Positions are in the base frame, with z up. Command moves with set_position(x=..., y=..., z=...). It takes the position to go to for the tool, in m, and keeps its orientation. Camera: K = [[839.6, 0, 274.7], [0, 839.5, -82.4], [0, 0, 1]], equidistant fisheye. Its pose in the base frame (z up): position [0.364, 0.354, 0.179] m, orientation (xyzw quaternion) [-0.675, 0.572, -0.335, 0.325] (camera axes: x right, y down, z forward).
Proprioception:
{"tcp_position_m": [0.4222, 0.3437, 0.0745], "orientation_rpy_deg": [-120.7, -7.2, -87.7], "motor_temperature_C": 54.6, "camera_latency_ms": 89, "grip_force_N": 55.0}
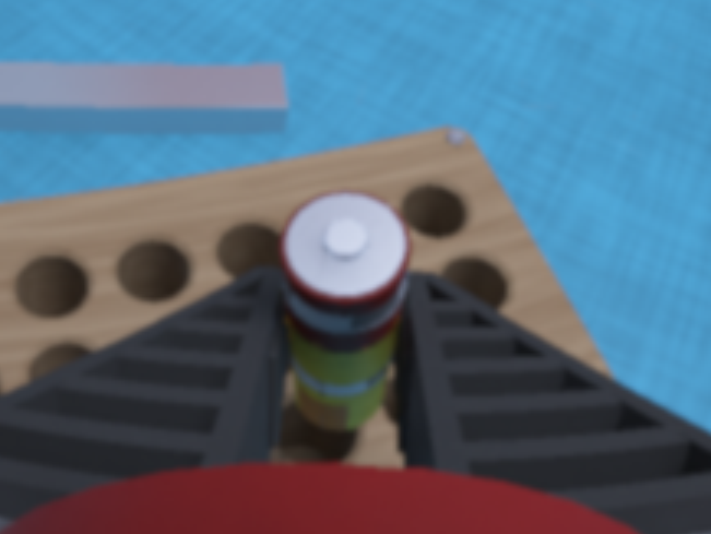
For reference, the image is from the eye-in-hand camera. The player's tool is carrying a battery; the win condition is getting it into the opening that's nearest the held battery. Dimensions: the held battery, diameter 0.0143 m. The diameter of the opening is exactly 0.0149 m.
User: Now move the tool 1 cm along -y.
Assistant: set_position(x=0.4222, y=0.3337, z=0.0745)

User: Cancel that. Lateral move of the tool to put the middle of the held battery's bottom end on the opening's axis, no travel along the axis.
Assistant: set_position(x=0.4220, y=0.3449, z=0.0745)

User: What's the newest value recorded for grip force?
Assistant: 55.0 N
